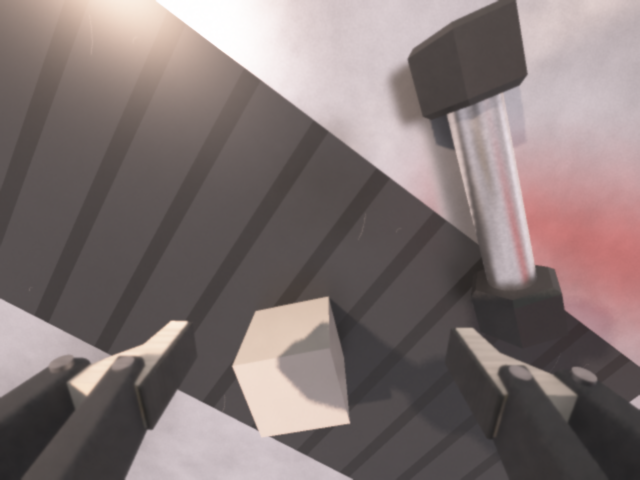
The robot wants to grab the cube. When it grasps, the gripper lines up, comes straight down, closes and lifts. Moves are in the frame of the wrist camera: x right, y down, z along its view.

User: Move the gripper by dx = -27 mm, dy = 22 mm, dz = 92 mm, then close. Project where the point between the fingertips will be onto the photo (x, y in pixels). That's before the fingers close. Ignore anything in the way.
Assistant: [279, 324]

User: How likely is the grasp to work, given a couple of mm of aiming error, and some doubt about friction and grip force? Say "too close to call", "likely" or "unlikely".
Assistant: likely

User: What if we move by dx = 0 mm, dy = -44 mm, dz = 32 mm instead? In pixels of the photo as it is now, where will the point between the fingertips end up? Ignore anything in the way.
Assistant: [320, 215]

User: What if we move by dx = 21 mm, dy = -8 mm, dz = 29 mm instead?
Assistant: [369, 298]

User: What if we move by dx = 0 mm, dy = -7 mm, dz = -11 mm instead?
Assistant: [320, 332]

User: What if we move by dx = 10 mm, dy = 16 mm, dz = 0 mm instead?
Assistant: [350, 392]
